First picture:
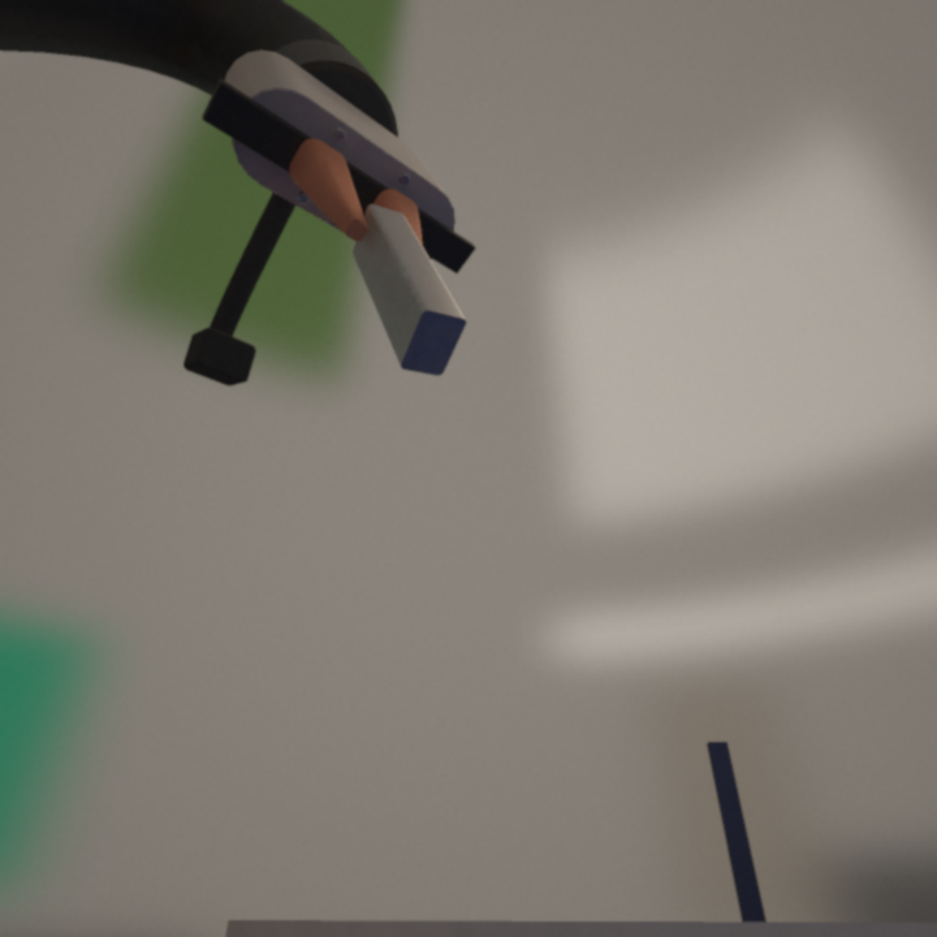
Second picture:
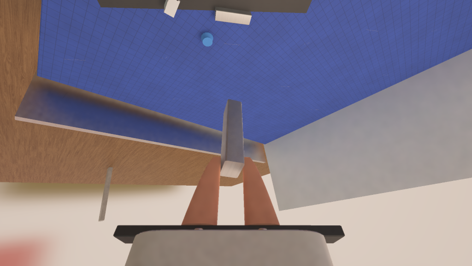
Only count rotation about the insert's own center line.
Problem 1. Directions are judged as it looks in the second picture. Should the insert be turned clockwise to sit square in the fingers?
No
